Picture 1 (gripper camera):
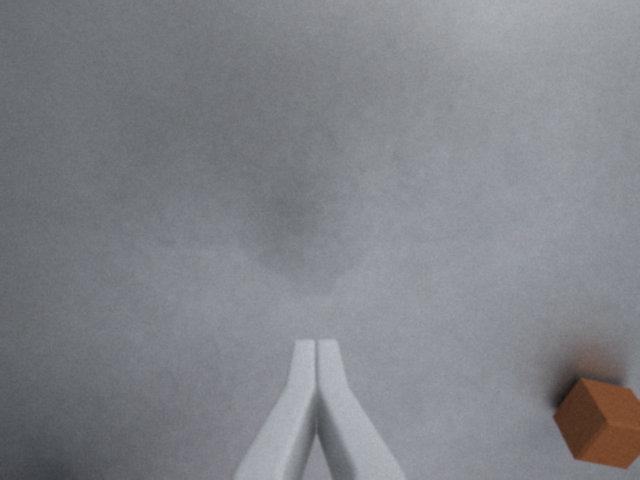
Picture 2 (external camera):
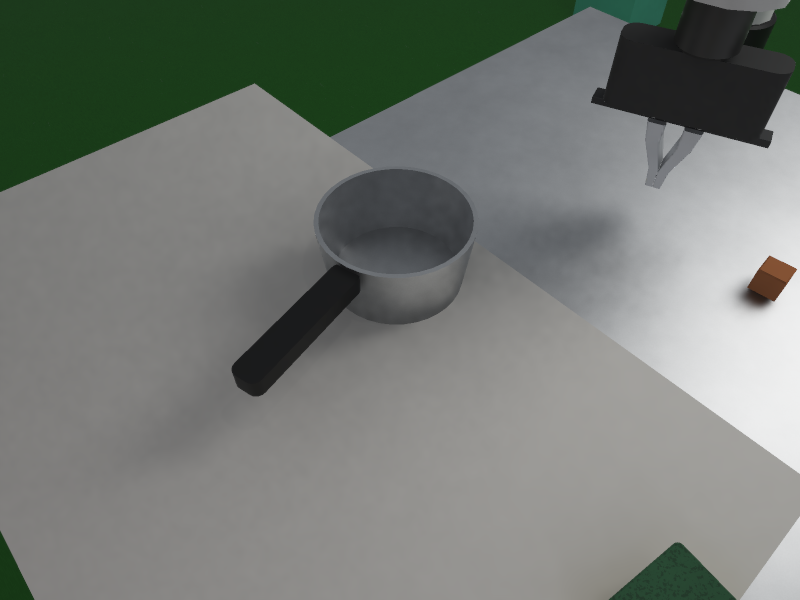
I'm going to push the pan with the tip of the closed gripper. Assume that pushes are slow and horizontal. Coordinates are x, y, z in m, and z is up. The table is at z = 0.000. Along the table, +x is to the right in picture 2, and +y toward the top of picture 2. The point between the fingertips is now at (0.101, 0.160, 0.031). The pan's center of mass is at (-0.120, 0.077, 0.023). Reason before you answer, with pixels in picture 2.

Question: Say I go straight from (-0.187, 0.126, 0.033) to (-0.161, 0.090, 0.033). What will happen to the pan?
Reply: Center of mass: (390, 257)
Path: (308, 205) to (338, 236)
Looking along the push, its line passes 0.025 m right of the center of mass.
Pushing on the right turns it counterclockwise.
Answer: It slides, and turns counterclockwise by about 10° (seen from above).
